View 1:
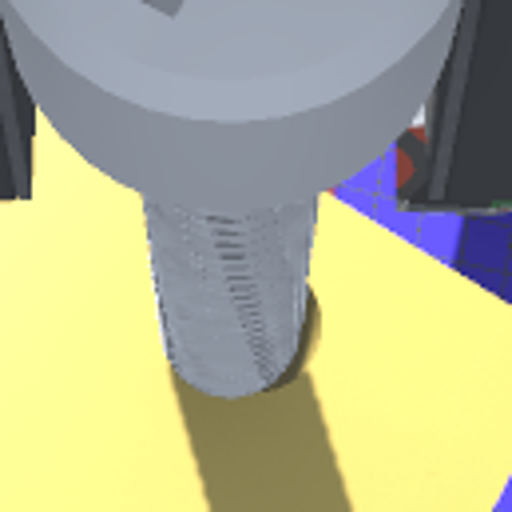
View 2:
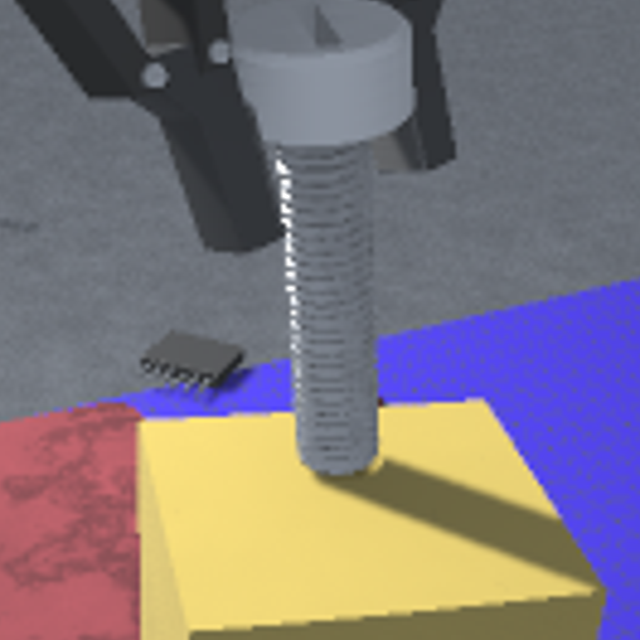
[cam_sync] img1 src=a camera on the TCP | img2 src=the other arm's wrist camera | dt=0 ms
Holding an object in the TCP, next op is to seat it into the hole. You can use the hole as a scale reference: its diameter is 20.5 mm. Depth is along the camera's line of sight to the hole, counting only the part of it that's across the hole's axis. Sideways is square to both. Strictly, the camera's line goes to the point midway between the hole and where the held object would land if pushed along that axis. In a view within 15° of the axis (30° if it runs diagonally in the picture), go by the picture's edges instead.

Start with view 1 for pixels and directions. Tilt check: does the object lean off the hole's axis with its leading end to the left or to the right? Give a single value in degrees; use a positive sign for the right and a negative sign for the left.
8
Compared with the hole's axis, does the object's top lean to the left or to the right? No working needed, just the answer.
Left
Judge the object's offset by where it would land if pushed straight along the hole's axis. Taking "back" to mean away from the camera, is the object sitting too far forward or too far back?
too far forward
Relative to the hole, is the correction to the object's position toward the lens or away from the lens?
Away from the lens
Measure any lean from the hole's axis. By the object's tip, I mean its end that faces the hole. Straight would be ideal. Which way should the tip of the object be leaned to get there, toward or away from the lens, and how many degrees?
Toward the lens, 5°
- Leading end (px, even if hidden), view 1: (230, 330)
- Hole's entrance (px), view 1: (252, 321)
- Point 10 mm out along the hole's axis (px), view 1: (264, 296)
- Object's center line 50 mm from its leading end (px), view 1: (230, 178)
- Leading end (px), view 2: (338, 450)
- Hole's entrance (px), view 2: (341, 455)
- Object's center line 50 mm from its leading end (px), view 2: (329, 266)
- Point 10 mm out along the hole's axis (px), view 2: (343, 419)
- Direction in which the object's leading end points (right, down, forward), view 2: [0.06, 0.84, 0.53]
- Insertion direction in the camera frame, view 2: [-0.04, 0.90, 0.43]
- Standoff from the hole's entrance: 4.3 mm
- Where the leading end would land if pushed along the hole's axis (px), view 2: (337, 466)
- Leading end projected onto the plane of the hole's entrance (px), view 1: (225, 340)
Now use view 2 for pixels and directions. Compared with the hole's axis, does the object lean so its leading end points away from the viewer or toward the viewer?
Away
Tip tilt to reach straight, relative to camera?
7° toward the camera.
